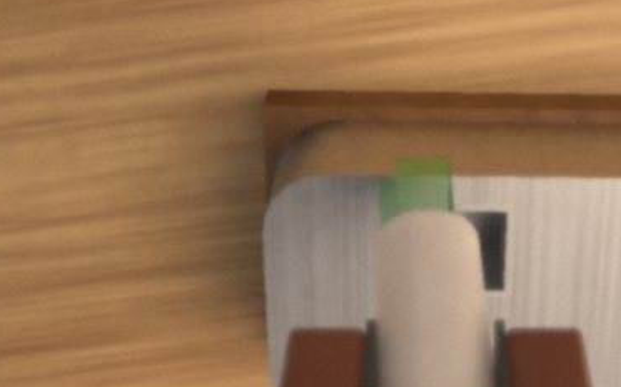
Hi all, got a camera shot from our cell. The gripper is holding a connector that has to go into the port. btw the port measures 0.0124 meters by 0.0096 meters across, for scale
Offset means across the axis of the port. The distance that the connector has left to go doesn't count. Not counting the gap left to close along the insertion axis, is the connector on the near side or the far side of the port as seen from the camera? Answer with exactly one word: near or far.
near
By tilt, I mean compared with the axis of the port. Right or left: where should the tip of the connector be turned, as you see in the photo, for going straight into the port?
right
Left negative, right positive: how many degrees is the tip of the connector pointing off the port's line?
-2°
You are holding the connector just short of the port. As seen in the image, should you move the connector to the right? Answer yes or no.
Yes
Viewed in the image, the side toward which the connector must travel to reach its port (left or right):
Right
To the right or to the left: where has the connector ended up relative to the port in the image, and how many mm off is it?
To the left, 7 mm
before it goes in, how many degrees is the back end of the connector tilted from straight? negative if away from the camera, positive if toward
-10°
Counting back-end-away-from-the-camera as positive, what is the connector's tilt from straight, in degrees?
10 degrees
